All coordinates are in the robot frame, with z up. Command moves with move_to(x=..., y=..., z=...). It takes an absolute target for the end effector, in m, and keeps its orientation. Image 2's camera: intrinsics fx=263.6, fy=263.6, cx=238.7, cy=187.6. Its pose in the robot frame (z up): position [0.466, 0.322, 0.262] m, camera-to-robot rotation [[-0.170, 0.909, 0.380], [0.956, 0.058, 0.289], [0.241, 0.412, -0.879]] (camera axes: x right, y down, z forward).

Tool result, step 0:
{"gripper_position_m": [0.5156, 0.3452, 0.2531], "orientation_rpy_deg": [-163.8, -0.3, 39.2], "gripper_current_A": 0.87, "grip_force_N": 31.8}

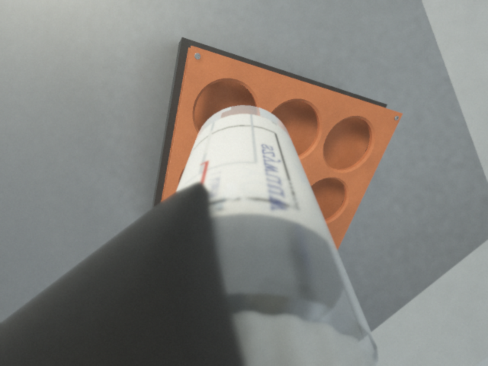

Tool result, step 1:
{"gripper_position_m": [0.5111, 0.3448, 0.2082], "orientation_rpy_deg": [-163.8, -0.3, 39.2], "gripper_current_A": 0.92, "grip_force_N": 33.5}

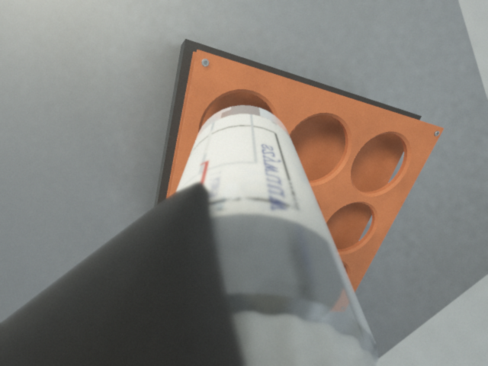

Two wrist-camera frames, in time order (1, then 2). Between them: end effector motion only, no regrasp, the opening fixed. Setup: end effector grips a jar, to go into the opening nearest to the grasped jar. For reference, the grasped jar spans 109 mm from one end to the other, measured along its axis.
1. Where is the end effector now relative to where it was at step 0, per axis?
[-0.0045, -0.0004, -0.0449]

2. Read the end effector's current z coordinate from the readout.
0.2082 m

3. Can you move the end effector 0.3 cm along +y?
move_to(x=0.5111, y=0.3478, z=0.2082)
